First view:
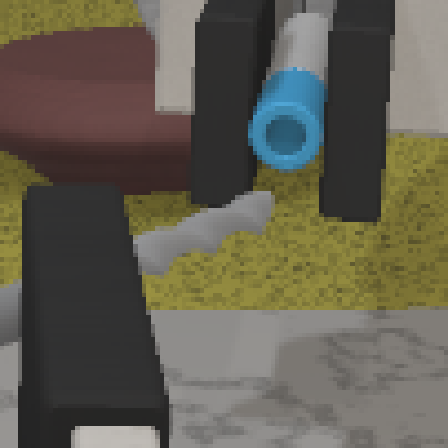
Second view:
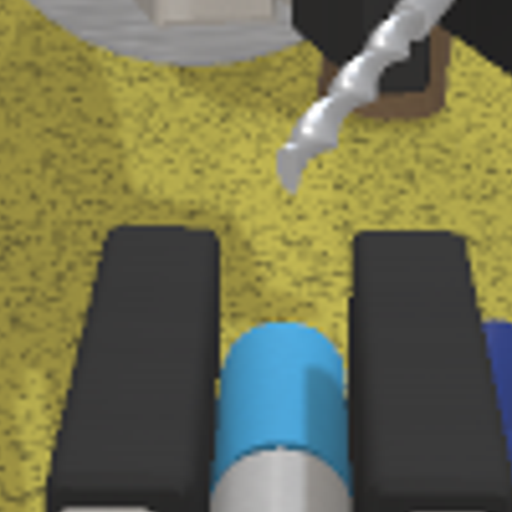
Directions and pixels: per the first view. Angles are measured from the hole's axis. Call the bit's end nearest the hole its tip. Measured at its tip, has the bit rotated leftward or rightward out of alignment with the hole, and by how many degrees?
Rightward, 21°
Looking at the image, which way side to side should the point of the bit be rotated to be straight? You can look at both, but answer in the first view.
Left
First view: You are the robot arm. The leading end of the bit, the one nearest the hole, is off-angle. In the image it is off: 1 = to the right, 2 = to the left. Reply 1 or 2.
1
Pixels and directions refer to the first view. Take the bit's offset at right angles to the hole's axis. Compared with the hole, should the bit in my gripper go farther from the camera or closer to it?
It should go farther from the camera.
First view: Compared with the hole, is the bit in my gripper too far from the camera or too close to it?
It's too close to the camera.
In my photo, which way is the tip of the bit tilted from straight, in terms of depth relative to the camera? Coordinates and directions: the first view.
Away from the camera
